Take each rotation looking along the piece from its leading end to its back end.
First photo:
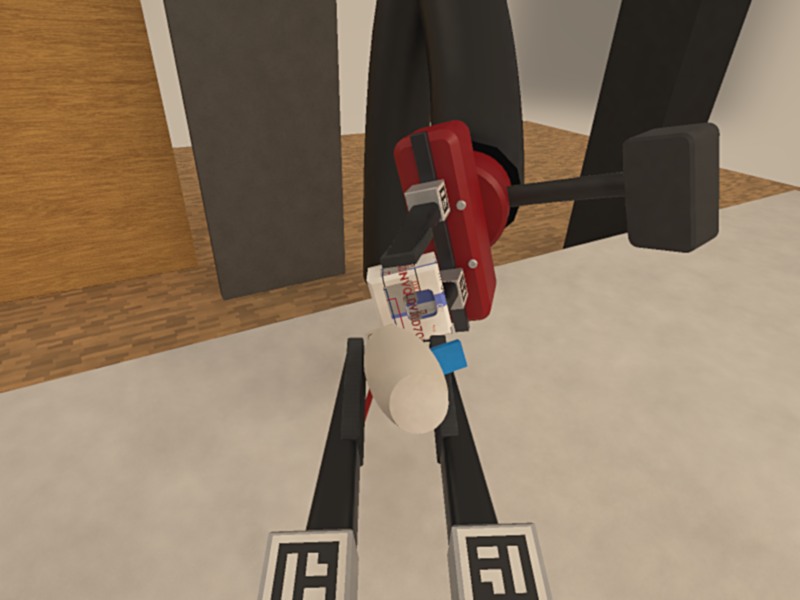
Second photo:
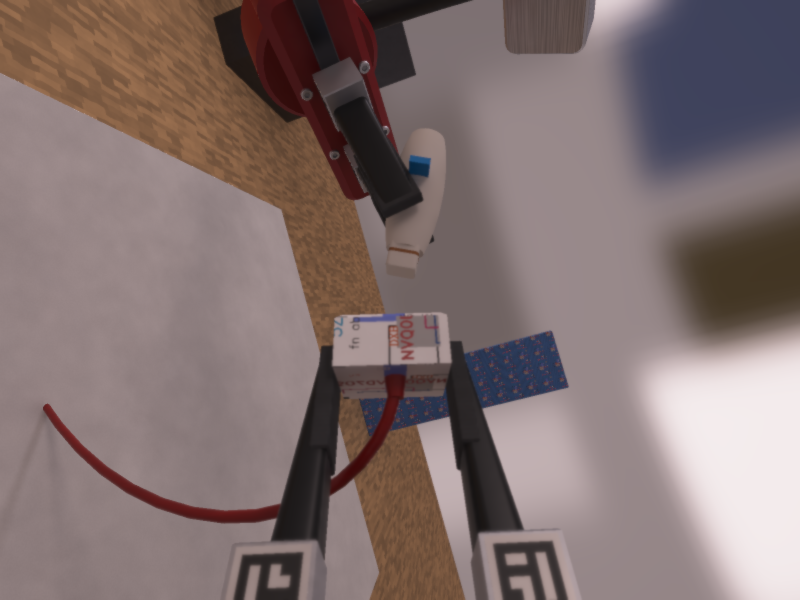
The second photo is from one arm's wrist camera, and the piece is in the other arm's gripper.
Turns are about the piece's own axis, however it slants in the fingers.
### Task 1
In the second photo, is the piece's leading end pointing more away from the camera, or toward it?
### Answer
toward
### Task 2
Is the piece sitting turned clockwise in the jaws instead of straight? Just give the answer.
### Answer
yes
